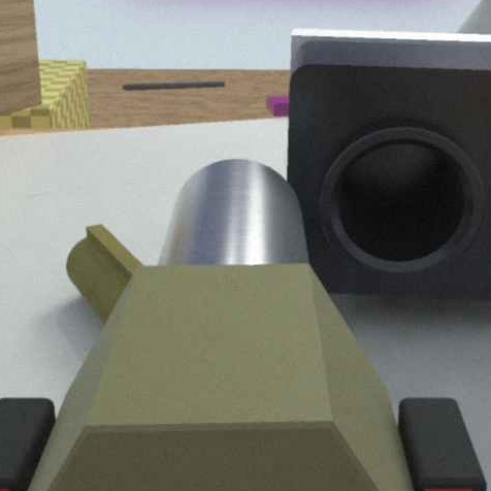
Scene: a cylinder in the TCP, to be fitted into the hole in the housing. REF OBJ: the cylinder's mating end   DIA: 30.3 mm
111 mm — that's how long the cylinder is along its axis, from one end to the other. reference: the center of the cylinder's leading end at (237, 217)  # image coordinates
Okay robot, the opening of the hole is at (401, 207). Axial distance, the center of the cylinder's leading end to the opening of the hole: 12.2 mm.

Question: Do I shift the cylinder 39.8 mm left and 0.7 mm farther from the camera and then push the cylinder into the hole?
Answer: Not yet. That move goes the wrong way. Swing the cylinder's back end 5° left, pivoting on its tip. Shift the cylinder 39.8 mm right and 0.7 mm farther from the camera. Then guide it straight in.
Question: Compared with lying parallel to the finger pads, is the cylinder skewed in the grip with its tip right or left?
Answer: Left
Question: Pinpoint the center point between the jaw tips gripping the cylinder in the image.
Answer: (227, 422)
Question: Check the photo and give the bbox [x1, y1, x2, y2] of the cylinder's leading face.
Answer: [182, 165, 292, 267]
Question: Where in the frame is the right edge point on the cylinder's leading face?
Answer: (292, 217)
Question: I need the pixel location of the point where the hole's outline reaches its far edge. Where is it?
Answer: (397, 265)
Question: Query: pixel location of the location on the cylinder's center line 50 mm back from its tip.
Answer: (231, 318)
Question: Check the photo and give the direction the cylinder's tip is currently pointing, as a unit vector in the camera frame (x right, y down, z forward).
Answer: [-0.03, -0.35, 0.94]
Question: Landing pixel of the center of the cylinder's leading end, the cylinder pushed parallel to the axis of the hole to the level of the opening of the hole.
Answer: (242, 199)
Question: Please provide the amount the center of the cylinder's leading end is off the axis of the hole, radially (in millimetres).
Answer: 39.8 mm
